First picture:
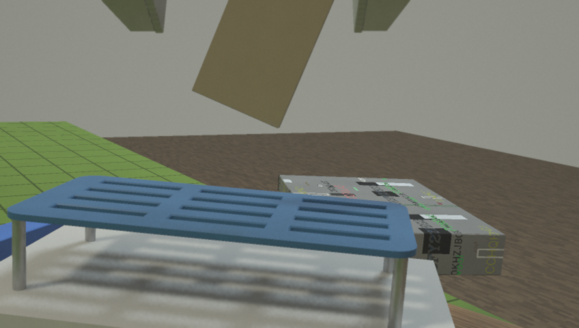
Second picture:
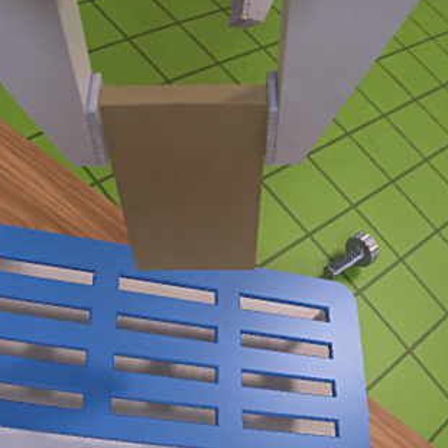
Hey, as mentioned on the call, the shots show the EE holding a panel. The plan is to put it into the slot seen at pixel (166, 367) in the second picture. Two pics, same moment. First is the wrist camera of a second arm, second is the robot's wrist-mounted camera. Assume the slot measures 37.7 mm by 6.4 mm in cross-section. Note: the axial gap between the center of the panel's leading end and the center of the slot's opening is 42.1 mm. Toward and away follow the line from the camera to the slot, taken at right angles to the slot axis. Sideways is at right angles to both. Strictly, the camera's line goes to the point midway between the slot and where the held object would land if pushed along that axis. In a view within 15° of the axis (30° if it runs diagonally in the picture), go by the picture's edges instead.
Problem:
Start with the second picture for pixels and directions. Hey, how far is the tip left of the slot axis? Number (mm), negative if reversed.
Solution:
10.0
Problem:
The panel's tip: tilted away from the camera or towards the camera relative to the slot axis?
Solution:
Away
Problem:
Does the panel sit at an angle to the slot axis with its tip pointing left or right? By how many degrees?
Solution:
Right, 15°
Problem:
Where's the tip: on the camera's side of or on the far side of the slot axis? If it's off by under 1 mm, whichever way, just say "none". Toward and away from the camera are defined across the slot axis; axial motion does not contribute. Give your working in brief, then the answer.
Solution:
The second picture: tip at [195, 262], slot at [166, 367]
The first picture: tip at [235, 109], slot at [233, 202]
Let g be the gap along the axis, d the offset away from the second picture's camera, and s the offset to the right in the second picture
s ≈ -10.0 mm
In the second picture it looks 32.5 mm out along the axis: 0.47 g + 0.88 d + 0.04 s = 32.5
In the first picture it looks 36.6 mm out along the axis: 0.97 g - 0.19 d + 0.14 s = 36.6
Solving: g = 42.1 mm, d = 14.9 mm
So: Far side
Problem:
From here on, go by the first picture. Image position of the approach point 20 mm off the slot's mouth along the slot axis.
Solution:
[236, 156]
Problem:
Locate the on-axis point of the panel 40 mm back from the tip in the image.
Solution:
[275, 14]
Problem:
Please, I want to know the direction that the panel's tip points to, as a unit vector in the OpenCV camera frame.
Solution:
[-0.40, 0.91, 0.12]
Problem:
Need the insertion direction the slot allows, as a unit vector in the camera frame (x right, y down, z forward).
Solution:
[-0.07, 0.98, 0.18]
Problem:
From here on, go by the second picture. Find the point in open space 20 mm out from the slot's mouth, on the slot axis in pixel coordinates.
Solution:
[182, 343]
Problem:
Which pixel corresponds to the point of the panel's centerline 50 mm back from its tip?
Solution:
[188, 169]
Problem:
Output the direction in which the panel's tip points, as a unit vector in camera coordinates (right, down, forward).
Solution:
[0.01, 0.41, 0.91]
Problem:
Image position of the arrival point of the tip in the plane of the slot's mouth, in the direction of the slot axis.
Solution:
[161, 322]
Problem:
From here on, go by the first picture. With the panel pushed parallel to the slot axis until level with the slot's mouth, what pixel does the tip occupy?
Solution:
[230, 212]
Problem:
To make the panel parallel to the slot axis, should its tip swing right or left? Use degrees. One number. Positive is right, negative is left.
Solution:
20
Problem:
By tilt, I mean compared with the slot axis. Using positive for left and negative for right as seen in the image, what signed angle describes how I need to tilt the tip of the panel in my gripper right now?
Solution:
-20°
